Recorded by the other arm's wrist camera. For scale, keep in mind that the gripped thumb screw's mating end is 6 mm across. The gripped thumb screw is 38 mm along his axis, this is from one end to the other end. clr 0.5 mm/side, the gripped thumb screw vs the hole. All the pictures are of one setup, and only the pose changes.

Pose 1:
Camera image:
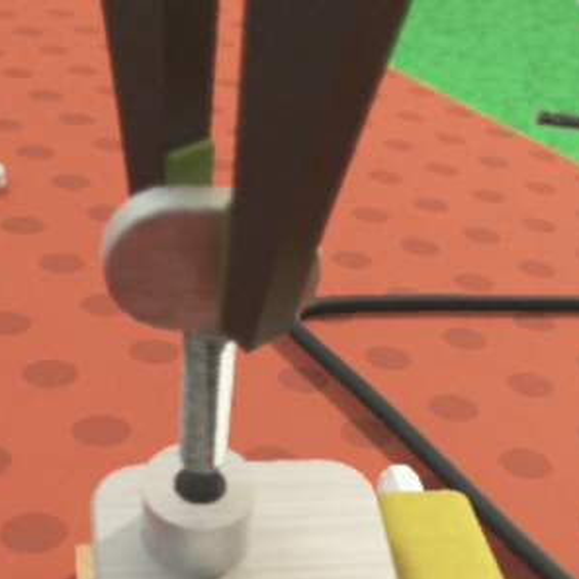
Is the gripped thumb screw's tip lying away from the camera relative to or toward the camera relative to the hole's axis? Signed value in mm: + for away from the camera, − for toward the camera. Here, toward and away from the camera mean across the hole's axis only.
0.0

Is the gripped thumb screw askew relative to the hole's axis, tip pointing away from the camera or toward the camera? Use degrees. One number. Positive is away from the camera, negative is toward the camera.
0

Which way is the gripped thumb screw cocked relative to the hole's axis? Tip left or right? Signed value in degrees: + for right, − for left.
0
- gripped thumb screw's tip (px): (201, 457)

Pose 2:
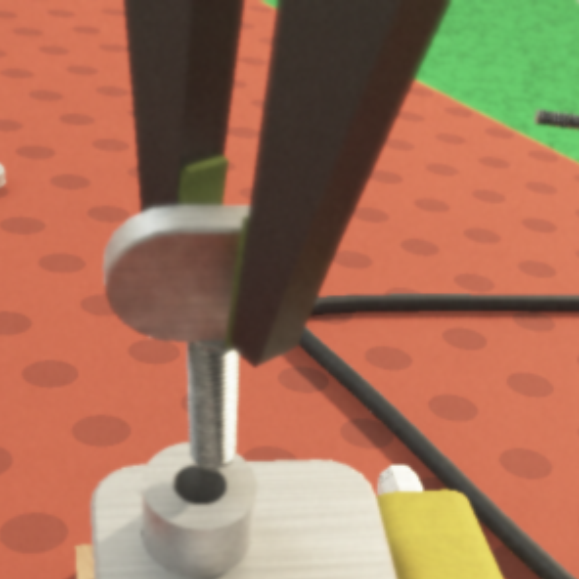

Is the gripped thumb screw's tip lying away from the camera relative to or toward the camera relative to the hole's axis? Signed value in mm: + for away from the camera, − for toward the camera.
2.8

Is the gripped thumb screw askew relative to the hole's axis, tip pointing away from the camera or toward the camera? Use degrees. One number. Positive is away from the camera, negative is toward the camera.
4

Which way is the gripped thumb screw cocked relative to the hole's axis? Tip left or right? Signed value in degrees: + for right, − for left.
2
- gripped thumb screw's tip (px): (212, 453)

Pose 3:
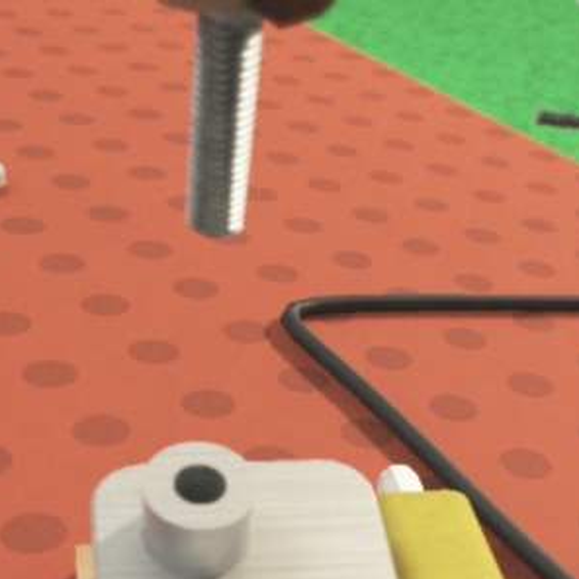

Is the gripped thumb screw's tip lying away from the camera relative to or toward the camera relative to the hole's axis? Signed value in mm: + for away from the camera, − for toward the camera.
2.8

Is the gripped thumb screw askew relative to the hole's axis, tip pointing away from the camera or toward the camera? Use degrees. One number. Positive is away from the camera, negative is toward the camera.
1

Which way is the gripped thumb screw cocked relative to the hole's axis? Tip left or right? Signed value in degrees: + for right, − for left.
-1
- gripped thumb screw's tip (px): (214, 222)

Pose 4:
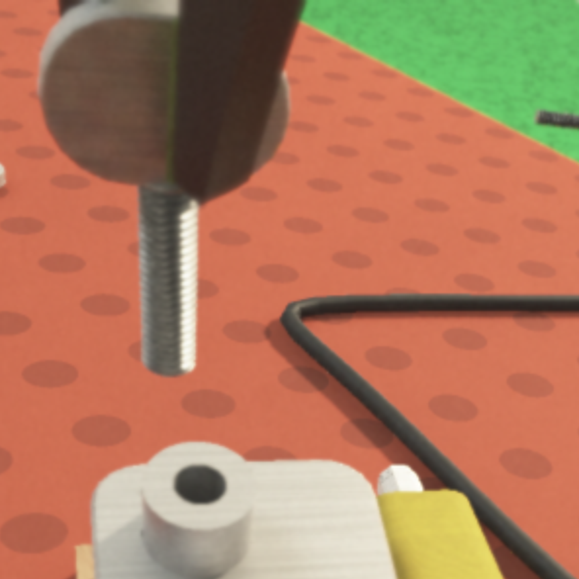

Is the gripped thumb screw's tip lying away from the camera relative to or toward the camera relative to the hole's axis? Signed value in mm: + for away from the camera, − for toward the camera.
-0.7

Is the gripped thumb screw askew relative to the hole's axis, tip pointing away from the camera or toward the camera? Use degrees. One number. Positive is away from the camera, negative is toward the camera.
-6

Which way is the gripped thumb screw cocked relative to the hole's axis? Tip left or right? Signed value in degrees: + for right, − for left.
1
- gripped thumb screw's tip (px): (168, 362)

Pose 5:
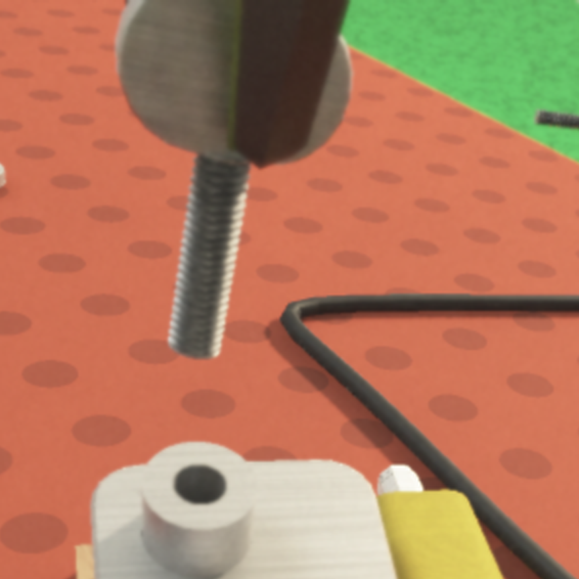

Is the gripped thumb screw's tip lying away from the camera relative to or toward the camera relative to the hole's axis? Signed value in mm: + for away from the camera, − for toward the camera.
0.7

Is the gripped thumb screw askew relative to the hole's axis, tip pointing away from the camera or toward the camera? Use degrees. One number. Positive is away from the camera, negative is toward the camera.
-15

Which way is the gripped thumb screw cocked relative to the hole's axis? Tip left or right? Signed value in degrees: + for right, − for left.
-5
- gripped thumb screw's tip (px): (193, 347)

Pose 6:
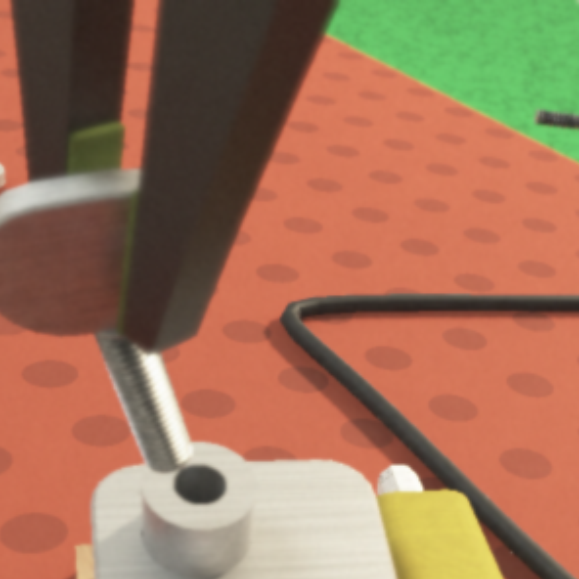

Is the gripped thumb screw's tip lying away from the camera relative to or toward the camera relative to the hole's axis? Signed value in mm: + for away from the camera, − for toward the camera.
-4.0

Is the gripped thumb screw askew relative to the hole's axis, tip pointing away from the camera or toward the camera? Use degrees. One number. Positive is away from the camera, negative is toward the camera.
3

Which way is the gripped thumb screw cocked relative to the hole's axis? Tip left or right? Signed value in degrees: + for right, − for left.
14
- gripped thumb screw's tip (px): (168, 455)

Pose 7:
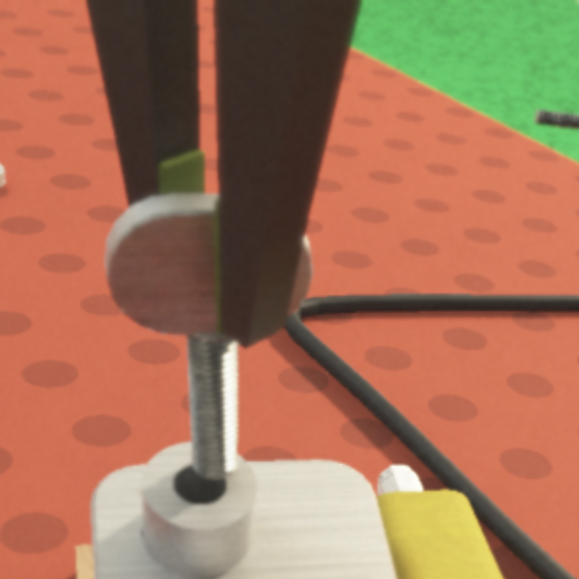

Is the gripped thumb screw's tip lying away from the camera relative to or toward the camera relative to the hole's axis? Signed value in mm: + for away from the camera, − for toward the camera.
2.9

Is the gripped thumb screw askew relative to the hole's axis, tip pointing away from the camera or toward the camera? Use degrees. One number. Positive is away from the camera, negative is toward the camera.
-4

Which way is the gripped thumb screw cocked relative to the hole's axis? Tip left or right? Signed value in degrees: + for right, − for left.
4
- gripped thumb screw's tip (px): (214, 464)

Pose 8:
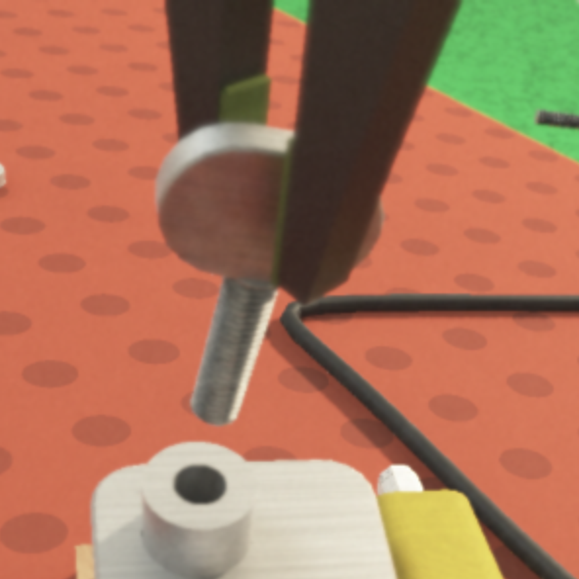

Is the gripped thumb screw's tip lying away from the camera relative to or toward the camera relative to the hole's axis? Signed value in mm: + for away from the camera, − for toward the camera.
1.1

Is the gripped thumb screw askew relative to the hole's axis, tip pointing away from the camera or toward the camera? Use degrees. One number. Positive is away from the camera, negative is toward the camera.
2

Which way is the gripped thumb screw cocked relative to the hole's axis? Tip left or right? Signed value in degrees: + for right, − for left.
-8
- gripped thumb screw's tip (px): (214, 408)
